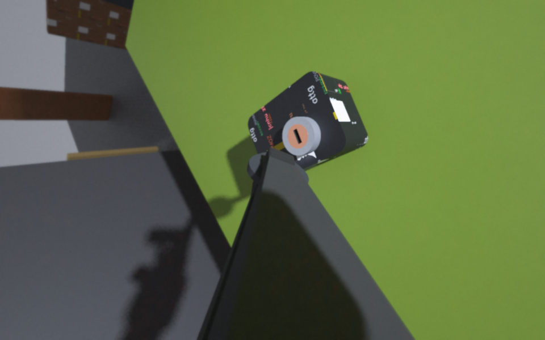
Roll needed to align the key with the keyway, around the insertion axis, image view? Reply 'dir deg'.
cw 34.1

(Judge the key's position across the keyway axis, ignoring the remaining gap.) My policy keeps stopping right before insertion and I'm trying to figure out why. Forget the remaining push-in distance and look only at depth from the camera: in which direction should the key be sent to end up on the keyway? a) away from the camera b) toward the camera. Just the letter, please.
a

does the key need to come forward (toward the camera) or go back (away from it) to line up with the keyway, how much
back, 11.3 mm

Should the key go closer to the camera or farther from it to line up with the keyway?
Farther

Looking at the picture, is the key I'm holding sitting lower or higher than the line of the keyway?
lower

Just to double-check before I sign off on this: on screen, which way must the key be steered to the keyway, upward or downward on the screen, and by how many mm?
Upward, 14.4 mm

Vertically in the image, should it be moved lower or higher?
Higher

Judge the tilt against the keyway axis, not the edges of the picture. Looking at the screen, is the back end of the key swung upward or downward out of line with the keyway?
downward

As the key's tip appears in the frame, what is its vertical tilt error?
Tip tilted up

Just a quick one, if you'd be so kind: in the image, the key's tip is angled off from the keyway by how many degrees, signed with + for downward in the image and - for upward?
-4.9°
